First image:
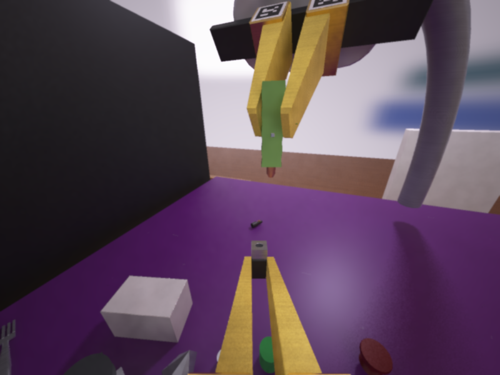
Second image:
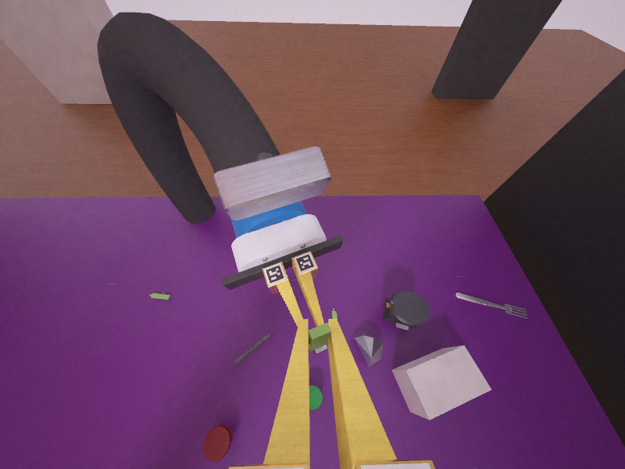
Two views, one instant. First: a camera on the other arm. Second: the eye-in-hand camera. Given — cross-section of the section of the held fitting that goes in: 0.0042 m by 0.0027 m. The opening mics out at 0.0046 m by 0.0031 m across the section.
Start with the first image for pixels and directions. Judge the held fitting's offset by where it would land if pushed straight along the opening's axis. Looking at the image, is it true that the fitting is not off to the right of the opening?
No
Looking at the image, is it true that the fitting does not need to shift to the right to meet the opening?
Yes
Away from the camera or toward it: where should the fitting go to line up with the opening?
Toward it
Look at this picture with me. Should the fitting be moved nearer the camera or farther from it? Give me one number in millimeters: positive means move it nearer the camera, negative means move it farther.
+1.7 mm
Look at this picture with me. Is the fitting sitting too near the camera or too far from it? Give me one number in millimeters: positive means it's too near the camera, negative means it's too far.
-1.7 mm
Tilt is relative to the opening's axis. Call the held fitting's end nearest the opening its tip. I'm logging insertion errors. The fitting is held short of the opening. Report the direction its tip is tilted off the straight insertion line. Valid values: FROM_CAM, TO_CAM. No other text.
FROM_CAM
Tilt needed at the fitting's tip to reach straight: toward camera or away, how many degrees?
Toward, 3°
